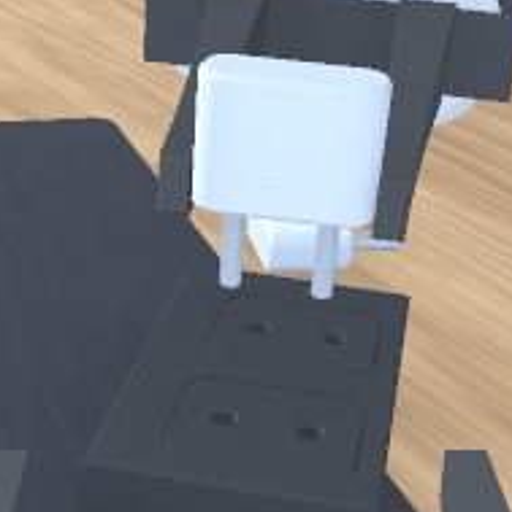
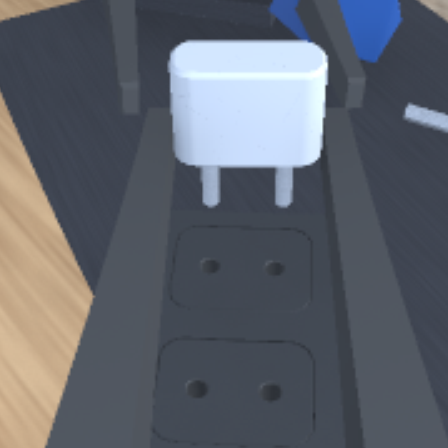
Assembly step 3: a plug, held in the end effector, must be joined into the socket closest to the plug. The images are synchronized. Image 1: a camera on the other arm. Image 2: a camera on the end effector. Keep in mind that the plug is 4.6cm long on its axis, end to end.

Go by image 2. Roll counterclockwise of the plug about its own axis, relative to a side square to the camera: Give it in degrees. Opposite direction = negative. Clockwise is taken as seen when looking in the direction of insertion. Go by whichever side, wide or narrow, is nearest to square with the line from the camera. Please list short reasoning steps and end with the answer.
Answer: Across its lower end, its midline runs from [203, 201] to [291, 202]
Square to the camera, that would run from [203, 201] to [291, 202]
So it's rolled about 0°
Answer: 0

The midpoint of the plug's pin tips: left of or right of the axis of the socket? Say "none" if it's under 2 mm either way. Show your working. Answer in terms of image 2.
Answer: Lower end at [247, 202], socket at [242, 267]
Gap along the axis ≈ 30.8 mm
Pushed straight in, it lands at [247, 277]
Its miss has a component of 4.7 px right
Scale that way ≈ 3.42 px/mm
Offset = 4.7 / 3.42 = 1.4 mm
Answer: none

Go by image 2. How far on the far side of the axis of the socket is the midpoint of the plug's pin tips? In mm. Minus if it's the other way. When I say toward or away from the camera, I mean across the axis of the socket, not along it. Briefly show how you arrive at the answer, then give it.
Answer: Image 2: lower end at [247, 202], socket at [242, 267]
Image 1: lower end at [275, 289], socket at [266, 425]
Let g be the gap along the axis, d the offset away from image 2's camera, and s the offset to the right in image 2
s ≈ 1.4 mm
In image 2 it looks 17.2 mm out along the axis: 0.66 g + 0.75 d = 17.2
In image 1 it looks 28.0 mm out along the axis: 0.84 g - 0.55 d + 0.03 s = 28.0
Solving: g = 30.6 mm, d = -4.0 mm
Answer: -4.0
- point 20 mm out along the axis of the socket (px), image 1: [275, 345]
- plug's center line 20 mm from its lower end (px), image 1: [283, 200]
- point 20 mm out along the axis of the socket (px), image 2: [242, 219]
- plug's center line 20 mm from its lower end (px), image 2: [247, 144]
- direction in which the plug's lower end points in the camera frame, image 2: [-0.01, 0.84, 0.54]
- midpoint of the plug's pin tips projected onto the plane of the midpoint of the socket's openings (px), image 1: [262, 414]

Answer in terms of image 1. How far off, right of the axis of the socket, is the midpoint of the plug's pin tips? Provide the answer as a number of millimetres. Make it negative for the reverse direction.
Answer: -1.1
